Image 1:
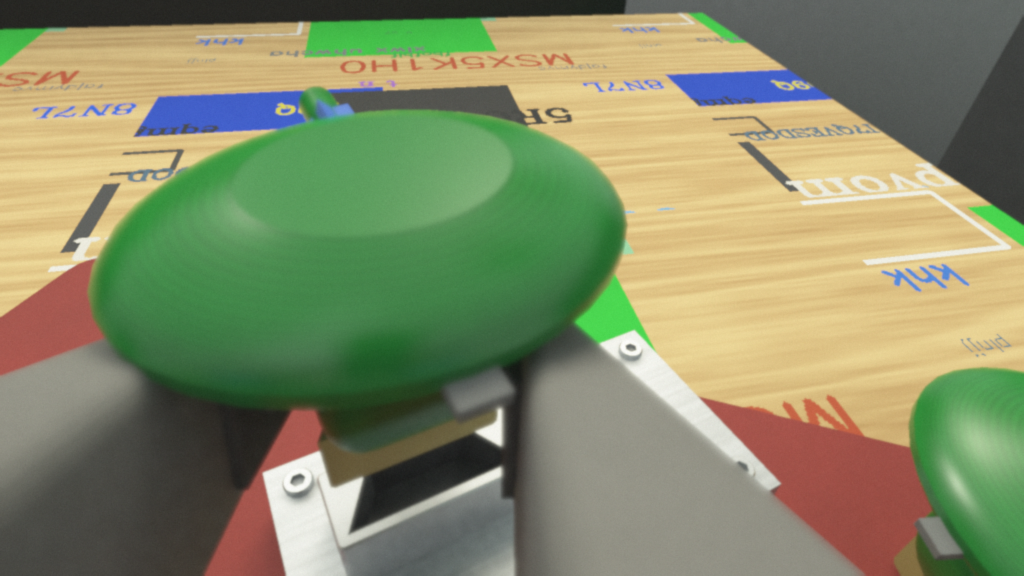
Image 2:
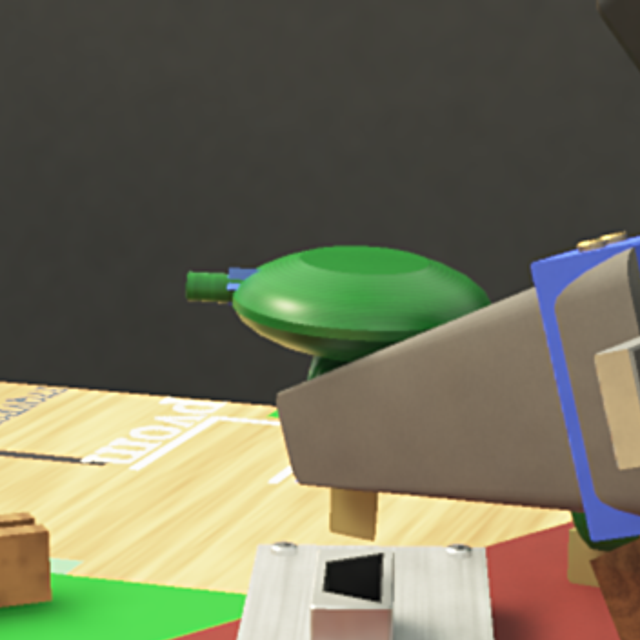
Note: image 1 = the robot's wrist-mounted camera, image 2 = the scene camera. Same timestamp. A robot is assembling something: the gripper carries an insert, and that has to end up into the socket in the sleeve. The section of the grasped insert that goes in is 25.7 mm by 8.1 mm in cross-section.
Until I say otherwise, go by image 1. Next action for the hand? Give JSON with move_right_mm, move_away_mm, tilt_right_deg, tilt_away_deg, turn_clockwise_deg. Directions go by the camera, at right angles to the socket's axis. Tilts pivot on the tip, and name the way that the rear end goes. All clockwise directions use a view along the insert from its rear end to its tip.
{"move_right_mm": 2.2, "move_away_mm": 0.6, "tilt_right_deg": -1, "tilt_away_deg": 2, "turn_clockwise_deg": 0}
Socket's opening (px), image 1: (427, 468)
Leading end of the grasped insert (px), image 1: (409, 434)
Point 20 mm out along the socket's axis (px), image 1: (419, 390)
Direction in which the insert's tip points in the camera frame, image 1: [-0.06, 0.74, 0.67]
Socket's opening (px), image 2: (353, 576)
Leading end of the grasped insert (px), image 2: (353, 521)
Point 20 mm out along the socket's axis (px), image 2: (354, 467)
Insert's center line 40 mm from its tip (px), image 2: (363, 295)
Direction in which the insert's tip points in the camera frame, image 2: [-0.07, 0.95, 0.29]
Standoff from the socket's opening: 10.9 mm
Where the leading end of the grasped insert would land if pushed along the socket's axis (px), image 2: (353, 580)
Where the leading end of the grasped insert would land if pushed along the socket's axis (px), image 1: (414, 474)
